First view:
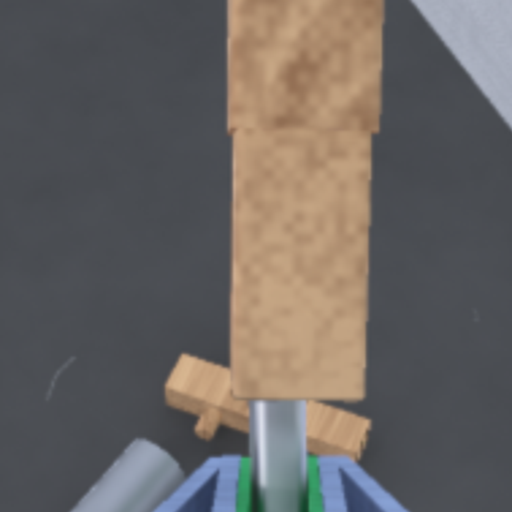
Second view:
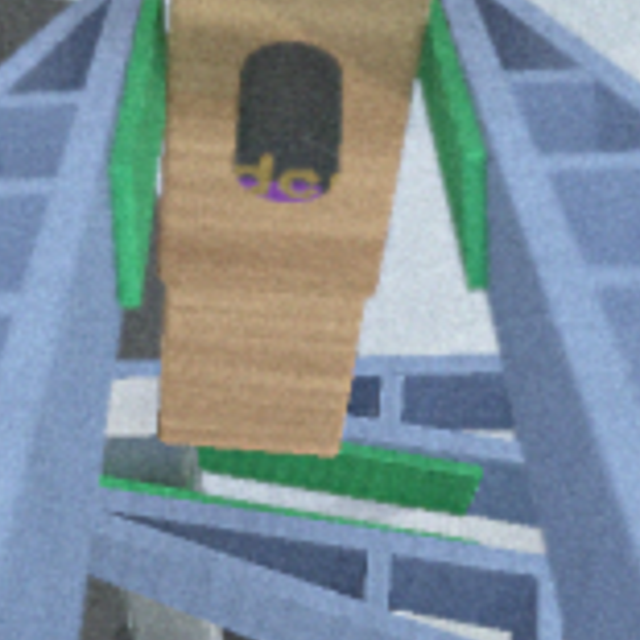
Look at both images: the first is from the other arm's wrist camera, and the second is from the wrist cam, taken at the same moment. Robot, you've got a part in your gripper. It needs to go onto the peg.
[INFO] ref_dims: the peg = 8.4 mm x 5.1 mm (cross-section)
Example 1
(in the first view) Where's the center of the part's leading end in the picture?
[293, 387]
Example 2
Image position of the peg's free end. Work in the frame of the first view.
[276, 398]
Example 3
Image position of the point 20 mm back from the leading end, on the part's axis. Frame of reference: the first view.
[298, 168]
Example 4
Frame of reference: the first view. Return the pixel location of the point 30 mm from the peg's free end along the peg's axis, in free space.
[267, 94]
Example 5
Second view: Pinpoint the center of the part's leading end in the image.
[251, 388]
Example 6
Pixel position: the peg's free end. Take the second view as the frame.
[138, 406]
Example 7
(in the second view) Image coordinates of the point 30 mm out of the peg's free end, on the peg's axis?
[102, 196]
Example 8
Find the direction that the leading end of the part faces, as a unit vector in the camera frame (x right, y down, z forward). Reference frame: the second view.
[-0.06, 0.73, 0.68]
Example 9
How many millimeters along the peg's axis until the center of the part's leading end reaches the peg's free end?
1 mm
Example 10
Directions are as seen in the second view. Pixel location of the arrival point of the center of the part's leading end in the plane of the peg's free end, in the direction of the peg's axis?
[252, 397]
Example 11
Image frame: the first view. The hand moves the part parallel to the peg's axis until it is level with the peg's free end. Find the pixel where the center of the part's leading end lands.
[293, 403]
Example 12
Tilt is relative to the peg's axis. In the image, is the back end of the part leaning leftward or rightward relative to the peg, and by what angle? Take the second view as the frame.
Rightward, 6.3°
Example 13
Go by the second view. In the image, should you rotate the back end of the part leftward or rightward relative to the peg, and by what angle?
Leftward, 6.3°
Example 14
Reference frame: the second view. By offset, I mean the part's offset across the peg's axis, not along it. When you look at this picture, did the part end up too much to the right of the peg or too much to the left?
right
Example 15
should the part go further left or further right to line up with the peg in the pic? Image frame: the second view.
further left
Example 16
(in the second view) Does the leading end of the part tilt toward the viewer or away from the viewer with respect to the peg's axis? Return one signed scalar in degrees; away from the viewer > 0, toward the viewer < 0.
-1.2
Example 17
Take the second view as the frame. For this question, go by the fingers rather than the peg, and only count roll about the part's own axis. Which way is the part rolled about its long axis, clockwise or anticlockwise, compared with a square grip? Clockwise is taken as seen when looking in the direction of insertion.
clockwise
